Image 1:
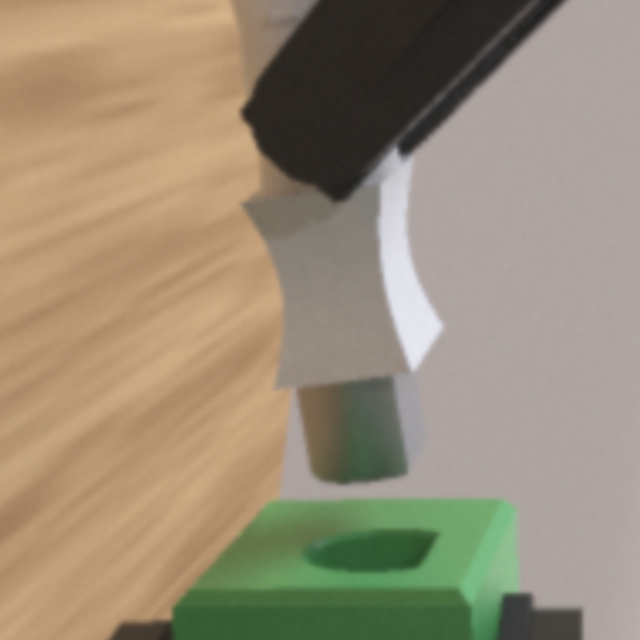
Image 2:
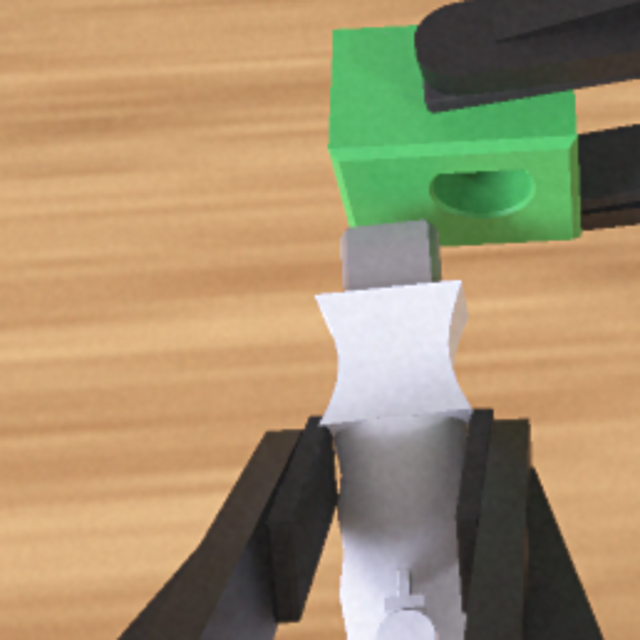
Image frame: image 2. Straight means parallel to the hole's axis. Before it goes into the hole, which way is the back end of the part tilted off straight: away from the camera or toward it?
The back end is tilted 7° away from the camera.

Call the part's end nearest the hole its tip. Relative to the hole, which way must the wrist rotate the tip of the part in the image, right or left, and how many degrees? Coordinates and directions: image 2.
Right, 4 degrees

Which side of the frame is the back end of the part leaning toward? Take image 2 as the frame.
Right

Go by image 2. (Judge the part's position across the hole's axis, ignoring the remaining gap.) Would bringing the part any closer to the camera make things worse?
No

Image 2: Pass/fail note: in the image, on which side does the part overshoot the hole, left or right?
Left
